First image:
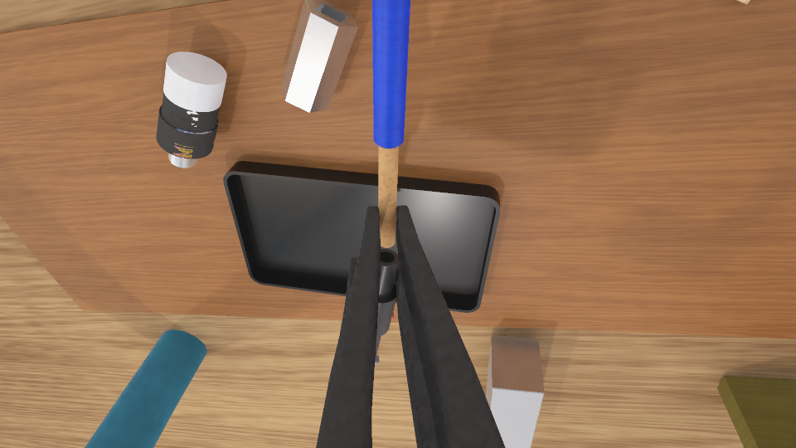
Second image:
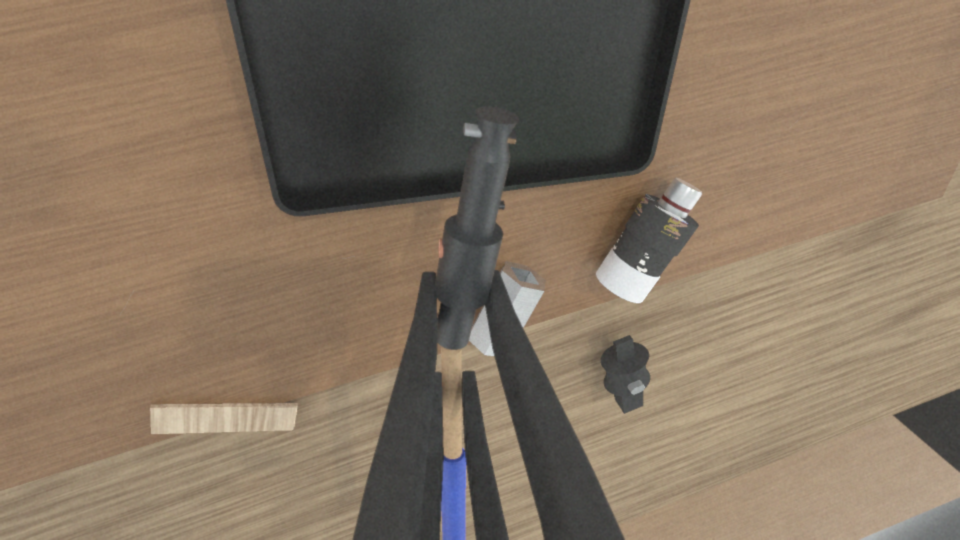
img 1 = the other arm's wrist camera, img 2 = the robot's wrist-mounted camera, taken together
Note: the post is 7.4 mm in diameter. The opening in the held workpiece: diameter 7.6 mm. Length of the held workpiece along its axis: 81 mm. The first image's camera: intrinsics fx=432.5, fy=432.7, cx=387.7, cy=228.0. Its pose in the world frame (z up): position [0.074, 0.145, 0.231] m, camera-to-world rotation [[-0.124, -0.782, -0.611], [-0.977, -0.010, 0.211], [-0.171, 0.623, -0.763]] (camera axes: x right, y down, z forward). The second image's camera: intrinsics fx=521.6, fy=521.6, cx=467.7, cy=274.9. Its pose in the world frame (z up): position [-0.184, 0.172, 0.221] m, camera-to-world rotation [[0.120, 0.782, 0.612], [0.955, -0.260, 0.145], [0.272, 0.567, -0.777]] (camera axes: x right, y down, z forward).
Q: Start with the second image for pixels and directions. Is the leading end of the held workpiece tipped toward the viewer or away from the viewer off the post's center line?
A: away
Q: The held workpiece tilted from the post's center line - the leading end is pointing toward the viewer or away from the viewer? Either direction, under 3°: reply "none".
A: away
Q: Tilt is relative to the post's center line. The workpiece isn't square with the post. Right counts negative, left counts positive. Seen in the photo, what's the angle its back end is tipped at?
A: -9°
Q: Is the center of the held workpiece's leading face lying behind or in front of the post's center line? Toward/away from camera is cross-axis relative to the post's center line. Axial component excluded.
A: in front
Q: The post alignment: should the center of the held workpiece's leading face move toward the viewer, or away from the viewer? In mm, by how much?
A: away, 3 mm
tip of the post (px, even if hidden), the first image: (386, 243)
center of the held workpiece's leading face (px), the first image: (386, 256)
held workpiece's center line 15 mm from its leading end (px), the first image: (381, 280)
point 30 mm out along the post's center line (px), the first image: (386, 283)
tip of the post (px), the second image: (451, 346)
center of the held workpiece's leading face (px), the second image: (451, 337)
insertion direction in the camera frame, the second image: [0.00, 0.87, 0.49]
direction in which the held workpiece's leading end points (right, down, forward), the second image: [-0.16, 0.78, 0.60]
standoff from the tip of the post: 6 mm
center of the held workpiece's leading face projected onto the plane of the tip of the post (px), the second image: (452, 351)
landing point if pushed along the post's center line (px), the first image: (386, 248)
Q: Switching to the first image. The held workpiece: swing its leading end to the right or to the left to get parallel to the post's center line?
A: left
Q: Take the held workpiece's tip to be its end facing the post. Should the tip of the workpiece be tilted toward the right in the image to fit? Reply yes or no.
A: no
